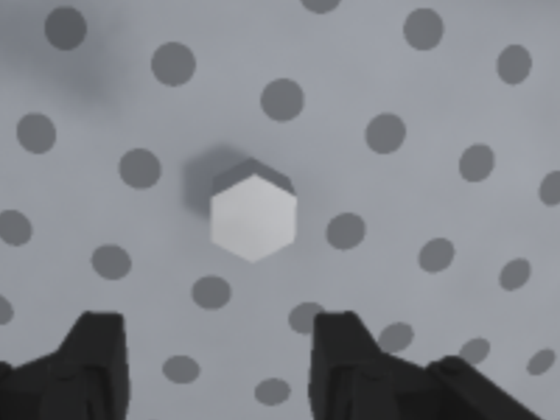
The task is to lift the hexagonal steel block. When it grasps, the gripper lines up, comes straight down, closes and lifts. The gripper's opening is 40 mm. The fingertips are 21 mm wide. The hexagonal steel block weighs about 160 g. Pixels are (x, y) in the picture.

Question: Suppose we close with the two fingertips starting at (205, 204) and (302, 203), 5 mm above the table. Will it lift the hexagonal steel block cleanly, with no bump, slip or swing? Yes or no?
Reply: Yes
